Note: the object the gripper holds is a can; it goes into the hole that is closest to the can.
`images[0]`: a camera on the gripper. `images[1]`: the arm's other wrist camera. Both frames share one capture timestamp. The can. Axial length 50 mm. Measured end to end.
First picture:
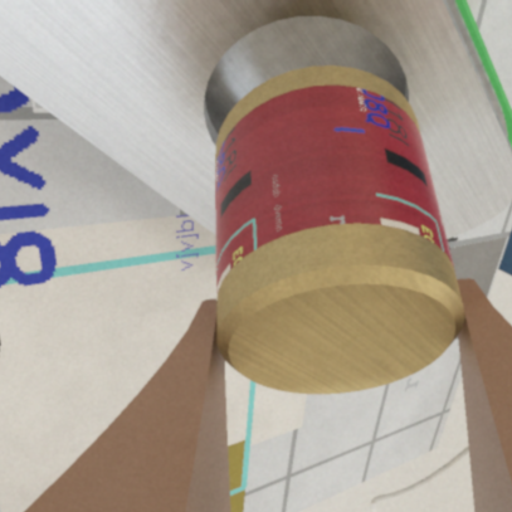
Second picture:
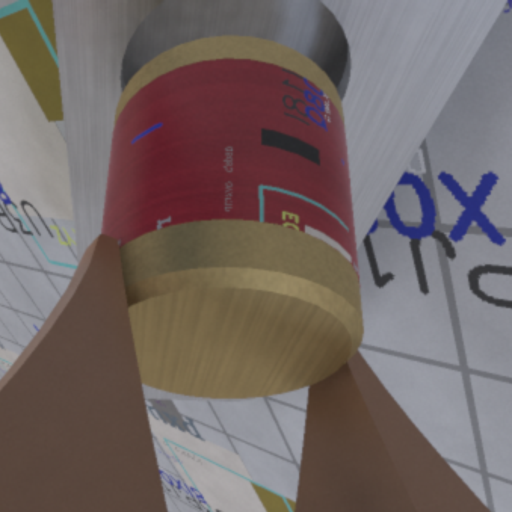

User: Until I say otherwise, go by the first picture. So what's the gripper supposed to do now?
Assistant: Shift the can 1.8 mm left. Then guide it straight in.
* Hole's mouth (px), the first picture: (306, 116)
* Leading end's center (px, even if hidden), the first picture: (316, 153)
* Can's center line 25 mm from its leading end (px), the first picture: (327, 240)
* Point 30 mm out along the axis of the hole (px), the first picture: (313, 216)
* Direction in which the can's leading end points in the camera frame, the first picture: [-0.07, -0.89, 0.45]
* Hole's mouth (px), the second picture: (234, 87)
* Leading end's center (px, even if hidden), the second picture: (227, 129)
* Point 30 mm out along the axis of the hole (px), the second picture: (239, 200)
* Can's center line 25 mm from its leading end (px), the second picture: (226, 230)
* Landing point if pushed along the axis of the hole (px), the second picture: (225, 85)
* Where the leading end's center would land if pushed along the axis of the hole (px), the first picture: (313, 113)
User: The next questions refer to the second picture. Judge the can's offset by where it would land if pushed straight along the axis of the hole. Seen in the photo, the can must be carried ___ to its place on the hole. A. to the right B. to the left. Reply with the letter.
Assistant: A
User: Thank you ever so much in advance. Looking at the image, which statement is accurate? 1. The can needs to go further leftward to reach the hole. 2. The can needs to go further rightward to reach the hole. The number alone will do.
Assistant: 2
